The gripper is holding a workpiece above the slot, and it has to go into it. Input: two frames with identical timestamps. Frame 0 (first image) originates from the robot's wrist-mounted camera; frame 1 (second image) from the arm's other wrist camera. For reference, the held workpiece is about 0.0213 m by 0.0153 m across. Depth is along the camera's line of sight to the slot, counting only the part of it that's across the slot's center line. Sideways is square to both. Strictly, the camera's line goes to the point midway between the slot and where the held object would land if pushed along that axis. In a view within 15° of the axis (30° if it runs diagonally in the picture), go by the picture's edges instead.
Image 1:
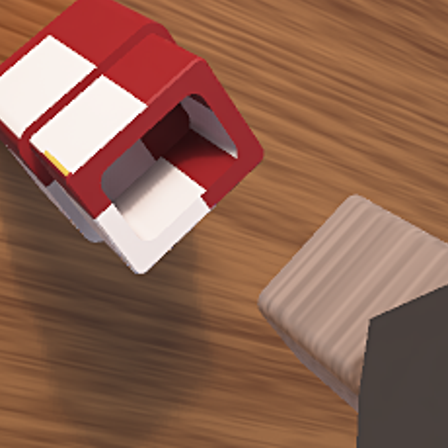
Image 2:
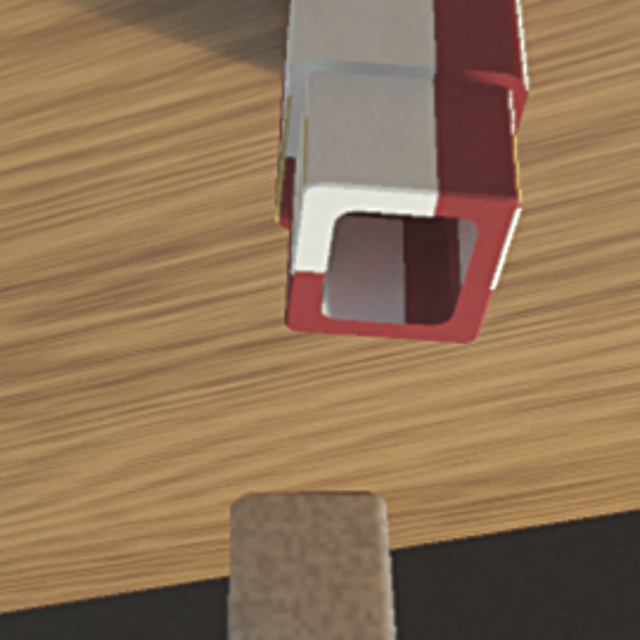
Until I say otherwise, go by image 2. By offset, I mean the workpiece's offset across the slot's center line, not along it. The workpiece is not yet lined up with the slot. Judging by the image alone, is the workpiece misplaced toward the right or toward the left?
Toward the left
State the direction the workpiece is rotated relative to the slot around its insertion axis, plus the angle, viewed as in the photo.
counterclockwise, 2.7°
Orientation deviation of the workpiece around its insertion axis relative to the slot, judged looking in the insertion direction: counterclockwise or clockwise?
counterclockwise
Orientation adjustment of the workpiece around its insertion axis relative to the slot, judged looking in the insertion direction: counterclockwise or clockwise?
clockwise
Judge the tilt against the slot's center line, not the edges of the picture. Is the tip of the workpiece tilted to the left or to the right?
The tip is tilted to the left.
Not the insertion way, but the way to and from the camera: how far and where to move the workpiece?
3 mm closer to the camera
